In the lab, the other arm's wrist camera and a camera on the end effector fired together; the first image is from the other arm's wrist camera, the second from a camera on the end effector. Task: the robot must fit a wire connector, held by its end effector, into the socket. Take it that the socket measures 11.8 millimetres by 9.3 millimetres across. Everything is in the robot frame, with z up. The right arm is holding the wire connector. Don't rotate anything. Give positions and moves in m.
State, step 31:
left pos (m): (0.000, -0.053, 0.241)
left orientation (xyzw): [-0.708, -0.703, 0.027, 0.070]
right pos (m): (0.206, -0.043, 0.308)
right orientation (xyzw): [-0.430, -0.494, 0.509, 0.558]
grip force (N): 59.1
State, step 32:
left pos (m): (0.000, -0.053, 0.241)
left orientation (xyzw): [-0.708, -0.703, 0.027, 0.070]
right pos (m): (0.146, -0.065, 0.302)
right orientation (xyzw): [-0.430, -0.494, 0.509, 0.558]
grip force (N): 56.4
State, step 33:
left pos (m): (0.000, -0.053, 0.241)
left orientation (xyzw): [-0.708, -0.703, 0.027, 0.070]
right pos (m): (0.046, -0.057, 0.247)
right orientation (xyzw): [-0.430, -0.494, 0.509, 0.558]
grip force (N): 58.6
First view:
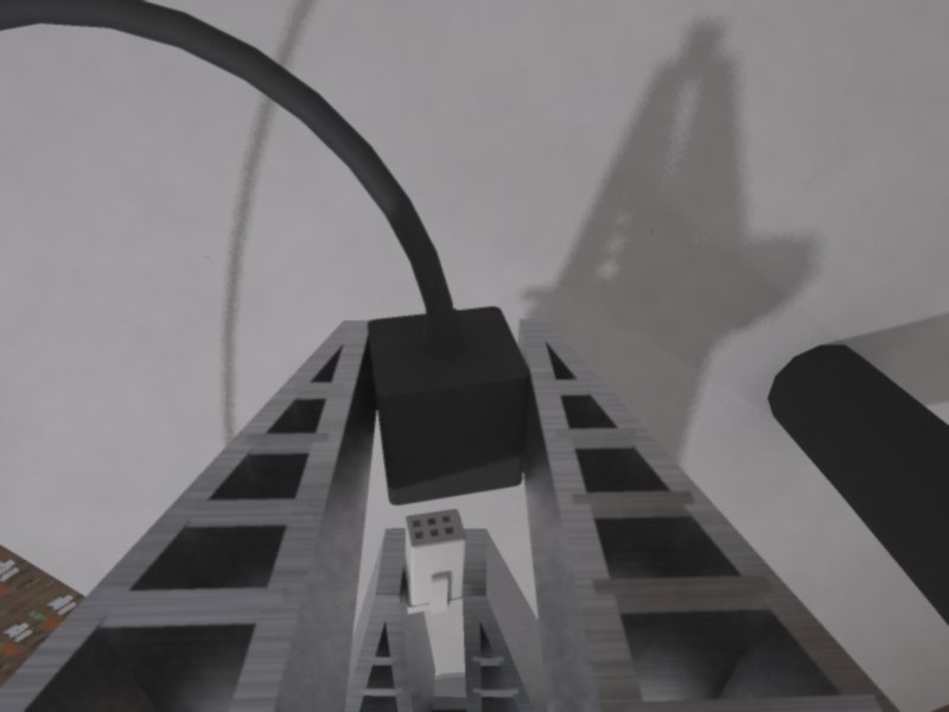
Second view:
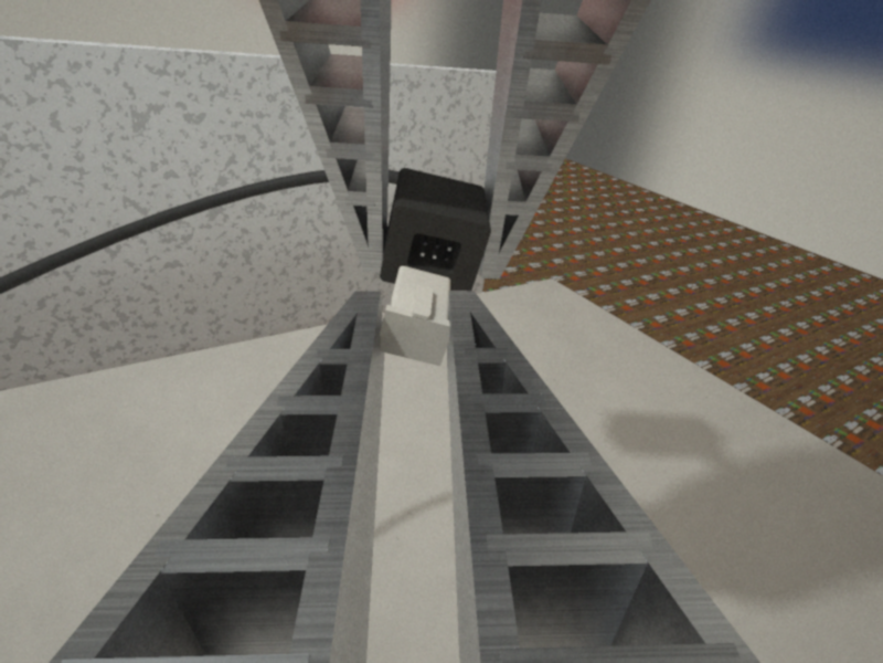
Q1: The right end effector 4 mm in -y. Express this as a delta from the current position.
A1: (0.000, -0.004, 0.000)
